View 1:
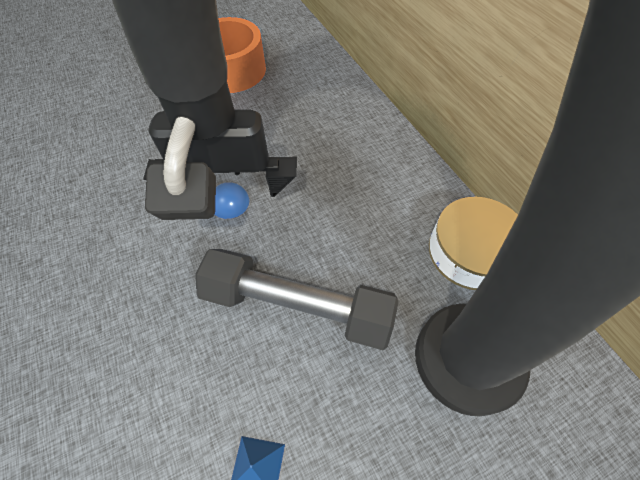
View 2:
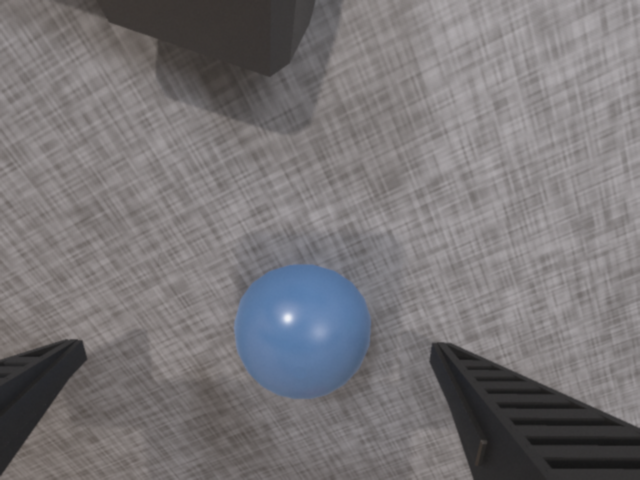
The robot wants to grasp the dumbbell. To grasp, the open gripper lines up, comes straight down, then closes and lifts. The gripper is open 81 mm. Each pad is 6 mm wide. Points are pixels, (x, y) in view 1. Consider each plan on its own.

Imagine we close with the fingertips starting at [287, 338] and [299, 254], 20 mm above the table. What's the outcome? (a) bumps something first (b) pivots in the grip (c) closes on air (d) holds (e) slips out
d

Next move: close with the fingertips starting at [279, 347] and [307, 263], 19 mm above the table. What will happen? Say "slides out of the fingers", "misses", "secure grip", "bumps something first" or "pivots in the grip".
secure grip

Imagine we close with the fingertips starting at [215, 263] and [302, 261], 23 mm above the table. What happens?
A finger hits the dumbbell on the way in.

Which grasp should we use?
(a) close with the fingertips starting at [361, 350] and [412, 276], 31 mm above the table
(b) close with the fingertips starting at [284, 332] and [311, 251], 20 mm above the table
(b)

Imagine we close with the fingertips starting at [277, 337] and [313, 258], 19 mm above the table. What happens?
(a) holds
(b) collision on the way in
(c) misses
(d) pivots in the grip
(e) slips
a
